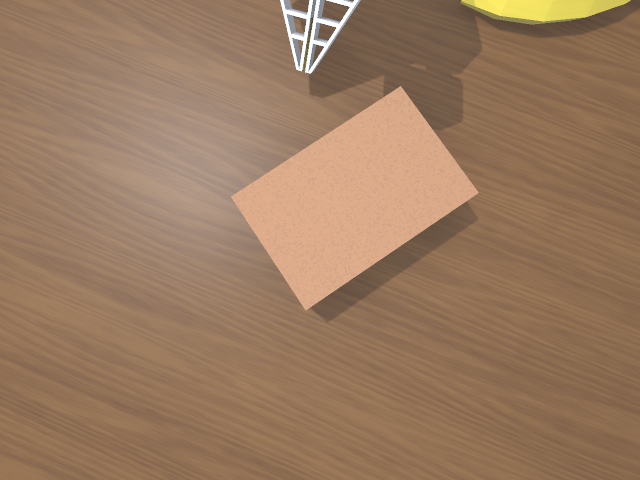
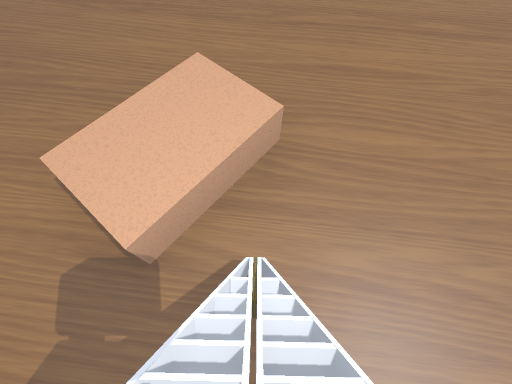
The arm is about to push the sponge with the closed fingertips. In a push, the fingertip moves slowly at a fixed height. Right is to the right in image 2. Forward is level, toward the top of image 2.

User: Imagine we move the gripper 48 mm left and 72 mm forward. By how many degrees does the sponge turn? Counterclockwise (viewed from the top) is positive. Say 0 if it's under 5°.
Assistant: 0

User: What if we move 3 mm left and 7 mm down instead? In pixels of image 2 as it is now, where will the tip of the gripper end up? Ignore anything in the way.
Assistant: (248, 267)
